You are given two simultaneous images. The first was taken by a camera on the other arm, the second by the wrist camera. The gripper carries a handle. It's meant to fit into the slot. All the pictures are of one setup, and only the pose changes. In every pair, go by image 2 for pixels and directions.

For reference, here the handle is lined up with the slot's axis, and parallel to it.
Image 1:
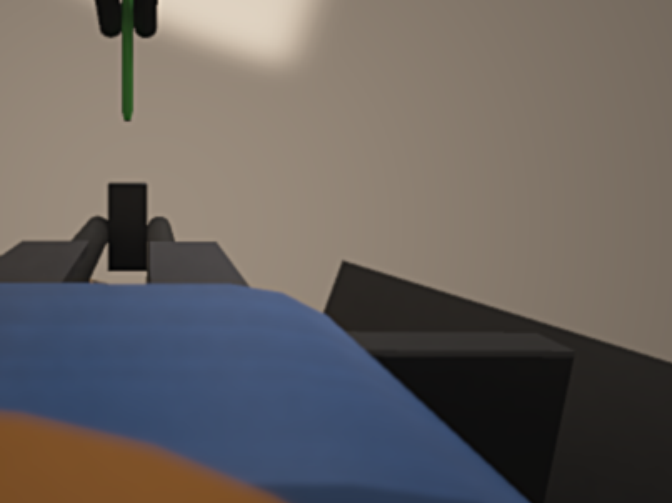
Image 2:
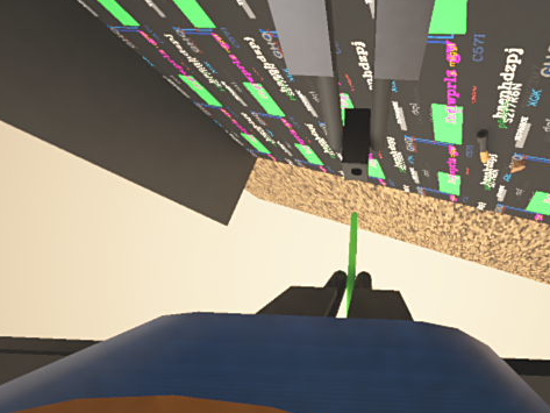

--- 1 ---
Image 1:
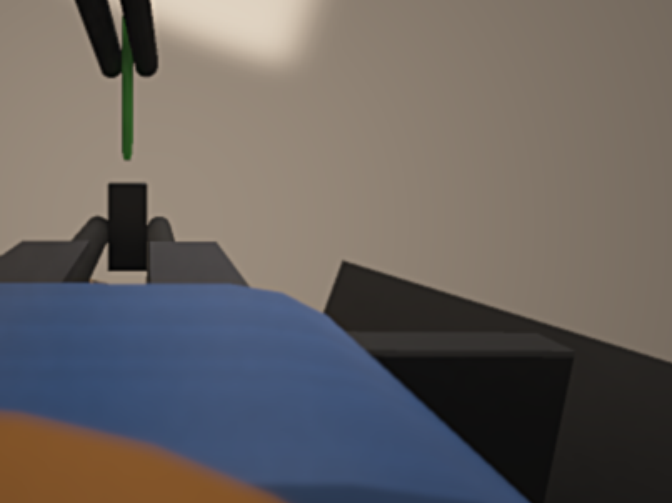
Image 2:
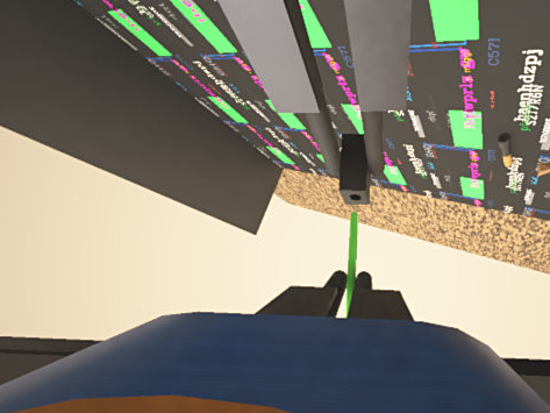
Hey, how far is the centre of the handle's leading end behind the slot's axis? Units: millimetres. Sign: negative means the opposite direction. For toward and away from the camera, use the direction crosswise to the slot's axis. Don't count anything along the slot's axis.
0

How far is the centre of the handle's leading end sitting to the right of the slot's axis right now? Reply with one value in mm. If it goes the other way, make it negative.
0

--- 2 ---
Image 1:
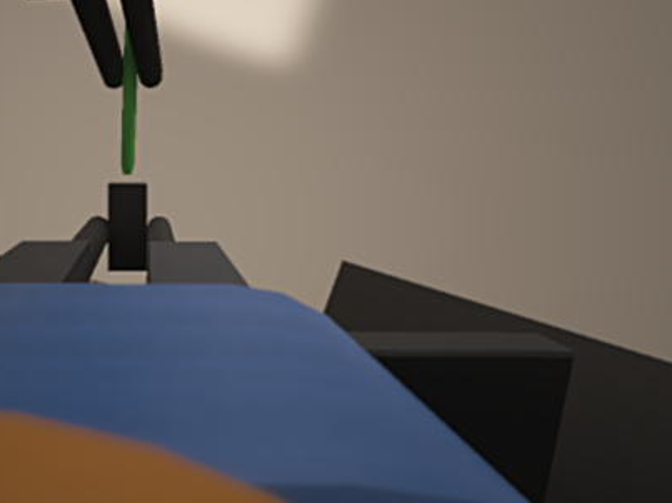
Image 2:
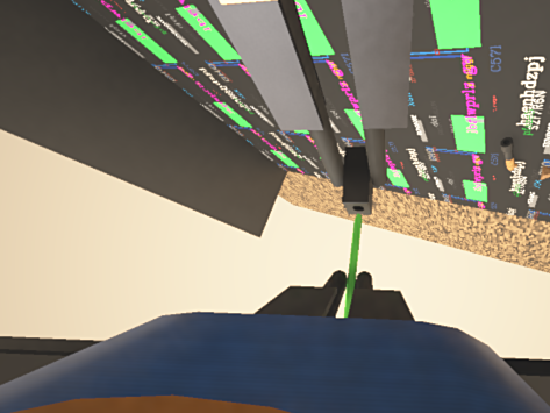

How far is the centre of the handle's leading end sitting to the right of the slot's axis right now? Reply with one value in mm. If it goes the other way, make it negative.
0
